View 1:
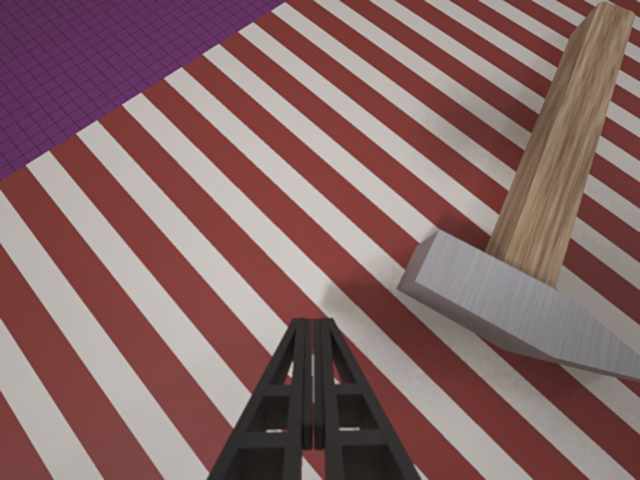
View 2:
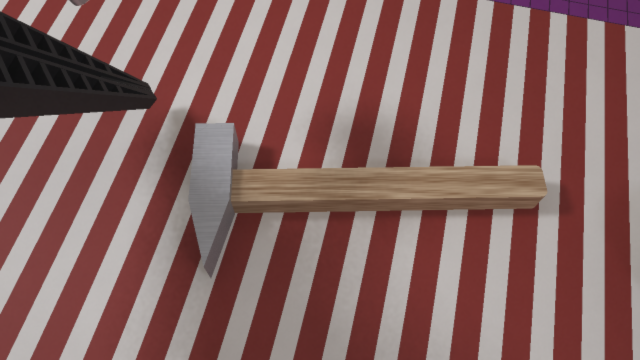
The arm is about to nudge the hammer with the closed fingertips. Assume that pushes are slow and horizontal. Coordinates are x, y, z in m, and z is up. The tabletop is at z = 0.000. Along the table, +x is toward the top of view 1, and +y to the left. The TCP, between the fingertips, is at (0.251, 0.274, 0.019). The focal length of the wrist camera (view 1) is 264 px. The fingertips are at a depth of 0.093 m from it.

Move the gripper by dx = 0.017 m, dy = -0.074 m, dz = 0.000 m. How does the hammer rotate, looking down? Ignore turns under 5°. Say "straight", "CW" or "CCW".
CW

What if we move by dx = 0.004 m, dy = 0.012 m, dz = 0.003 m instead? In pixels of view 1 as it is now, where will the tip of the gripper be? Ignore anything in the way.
(278, 317)

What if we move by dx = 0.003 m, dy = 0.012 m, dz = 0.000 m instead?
(277, 318)

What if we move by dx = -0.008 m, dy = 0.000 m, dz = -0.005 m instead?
(312, 350)

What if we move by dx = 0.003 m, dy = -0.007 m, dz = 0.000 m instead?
(333, 318)
